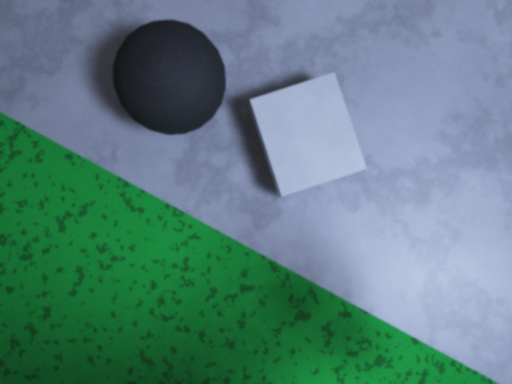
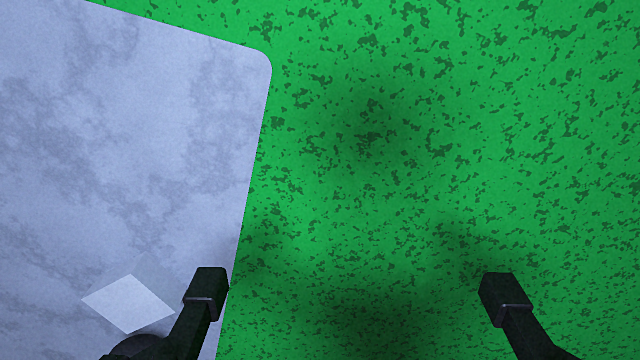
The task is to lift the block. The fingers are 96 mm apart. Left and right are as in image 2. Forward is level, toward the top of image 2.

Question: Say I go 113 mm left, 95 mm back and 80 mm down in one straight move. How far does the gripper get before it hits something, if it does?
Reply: About 156 mm
